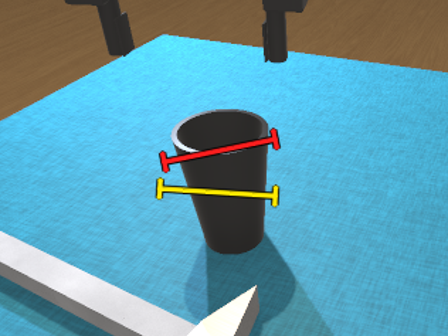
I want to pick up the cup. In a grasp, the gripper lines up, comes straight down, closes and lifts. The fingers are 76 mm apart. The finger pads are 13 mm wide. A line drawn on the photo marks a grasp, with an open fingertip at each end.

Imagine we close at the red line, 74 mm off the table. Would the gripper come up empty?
No
